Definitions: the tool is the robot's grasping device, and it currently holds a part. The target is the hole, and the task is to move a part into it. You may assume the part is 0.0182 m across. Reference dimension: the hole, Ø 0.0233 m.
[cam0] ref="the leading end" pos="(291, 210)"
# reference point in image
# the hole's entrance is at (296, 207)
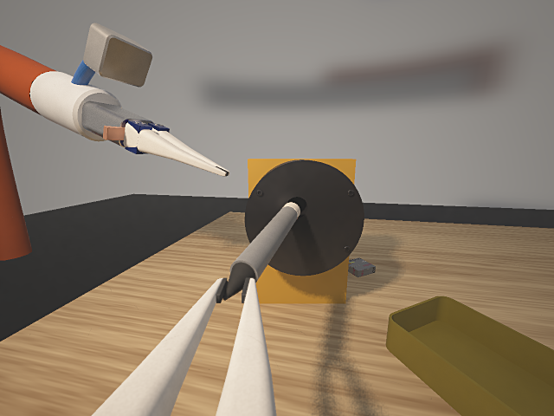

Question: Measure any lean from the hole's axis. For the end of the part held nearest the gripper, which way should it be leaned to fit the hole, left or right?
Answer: right

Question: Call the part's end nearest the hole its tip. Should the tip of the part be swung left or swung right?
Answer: It should be swung left.

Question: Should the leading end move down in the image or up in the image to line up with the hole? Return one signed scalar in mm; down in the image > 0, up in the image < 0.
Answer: -1

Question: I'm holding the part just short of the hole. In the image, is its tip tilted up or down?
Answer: Up

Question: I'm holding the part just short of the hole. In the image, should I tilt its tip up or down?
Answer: Down

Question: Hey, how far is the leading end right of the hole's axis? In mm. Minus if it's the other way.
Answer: -6

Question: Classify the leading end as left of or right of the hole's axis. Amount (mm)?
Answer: Left, 6 mm
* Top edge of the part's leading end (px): (291, 203)
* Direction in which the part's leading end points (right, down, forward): [0.29, -0.32, 0.90]

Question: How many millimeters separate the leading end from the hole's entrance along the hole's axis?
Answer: Hard to tell when looking along the axis: probably 0 to 22 mm. A look from the side would help.
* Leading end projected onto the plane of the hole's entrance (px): (291, 208)
